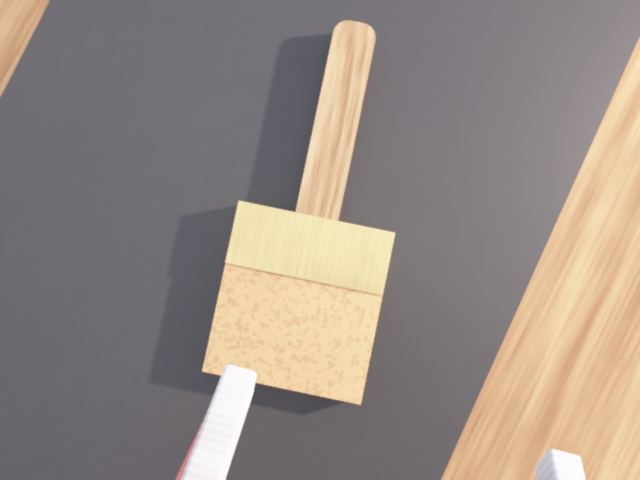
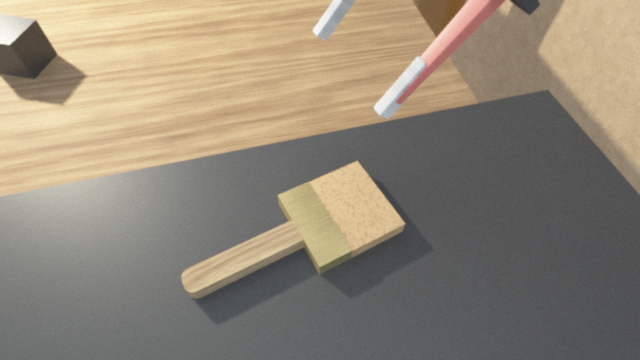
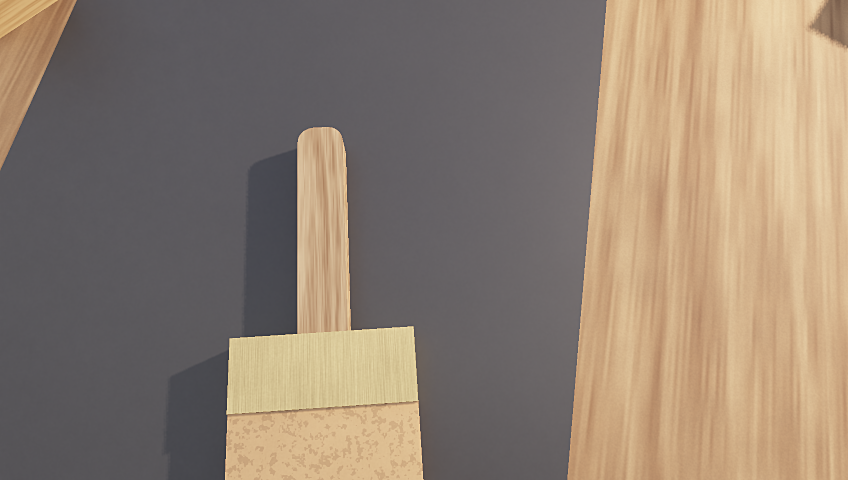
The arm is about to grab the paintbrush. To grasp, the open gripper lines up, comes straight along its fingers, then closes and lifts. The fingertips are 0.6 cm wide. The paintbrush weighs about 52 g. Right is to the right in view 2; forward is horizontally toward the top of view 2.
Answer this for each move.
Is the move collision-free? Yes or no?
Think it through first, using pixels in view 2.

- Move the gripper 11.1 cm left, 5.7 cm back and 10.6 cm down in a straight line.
Path of the gripper's tip: (347, 71) to (185, 240)
Height above the table: 11.1 cm to 0.6 cm
After 15.0 cm, a finger hits the paintbrush at (216, 270).
Answer: No
